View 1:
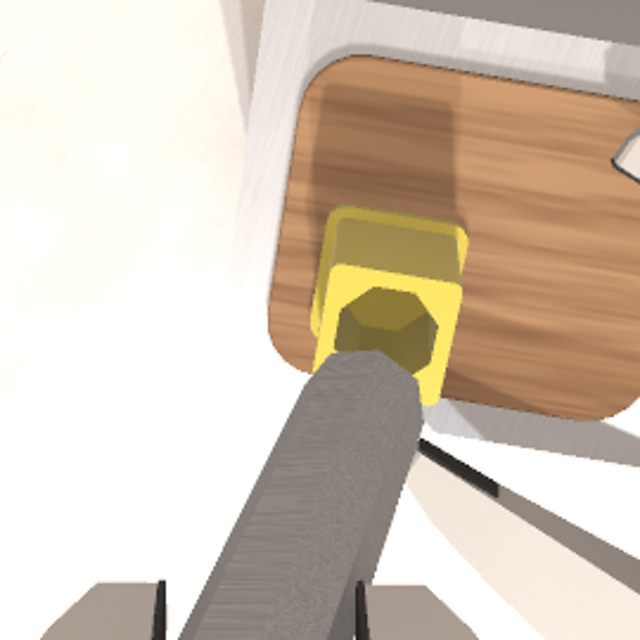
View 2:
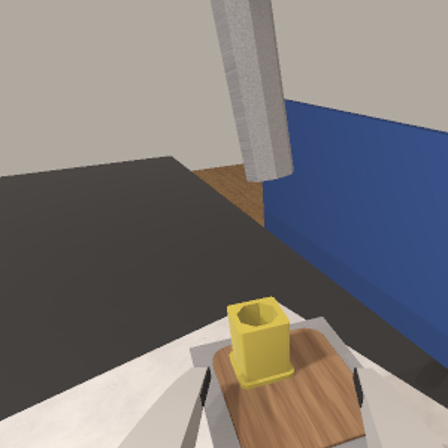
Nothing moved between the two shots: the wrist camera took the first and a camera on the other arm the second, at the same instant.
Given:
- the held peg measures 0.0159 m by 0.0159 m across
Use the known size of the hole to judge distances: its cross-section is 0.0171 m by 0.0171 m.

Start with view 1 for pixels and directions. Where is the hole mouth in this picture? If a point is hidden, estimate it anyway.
(385, 336)

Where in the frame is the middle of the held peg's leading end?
(363, 404)

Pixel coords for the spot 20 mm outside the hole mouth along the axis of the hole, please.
(384, 380)

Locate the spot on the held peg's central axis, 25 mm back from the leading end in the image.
(324, 500)

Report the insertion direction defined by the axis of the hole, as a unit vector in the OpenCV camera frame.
[0.09, -0.48, 0.87]

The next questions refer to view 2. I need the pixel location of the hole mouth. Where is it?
(257, 314)

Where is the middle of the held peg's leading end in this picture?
(270, 175)

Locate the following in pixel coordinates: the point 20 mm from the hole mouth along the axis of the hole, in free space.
(254, 272)

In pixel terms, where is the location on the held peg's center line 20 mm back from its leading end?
(259, 107)

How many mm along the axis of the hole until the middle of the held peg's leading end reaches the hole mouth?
54 mm

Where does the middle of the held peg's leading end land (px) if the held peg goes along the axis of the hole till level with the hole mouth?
(274, 304)

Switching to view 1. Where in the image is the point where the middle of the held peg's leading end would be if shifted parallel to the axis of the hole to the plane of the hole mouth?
(371, 279)

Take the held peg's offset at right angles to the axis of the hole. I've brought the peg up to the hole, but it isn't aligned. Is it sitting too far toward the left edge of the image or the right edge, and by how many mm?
The left edge, 3 mm

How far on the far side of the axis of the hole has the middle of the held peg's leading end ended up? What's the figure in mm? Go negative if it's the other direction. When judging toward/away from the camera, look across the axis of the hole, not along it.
-10

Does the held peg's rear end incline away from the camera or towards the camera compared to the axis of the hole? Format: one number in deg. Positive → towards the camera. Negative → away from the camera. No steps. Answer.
-5.1

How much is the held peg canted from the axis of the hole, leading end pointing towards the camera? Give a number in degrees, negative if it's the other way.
+5.1

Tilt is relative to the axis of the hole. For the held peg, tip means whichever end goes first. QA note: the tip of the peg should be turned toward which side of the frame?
Left

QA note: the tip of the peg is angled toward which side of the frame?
Right

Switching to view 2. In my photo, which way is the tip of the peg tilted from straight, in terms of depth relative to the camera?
Toward the camera
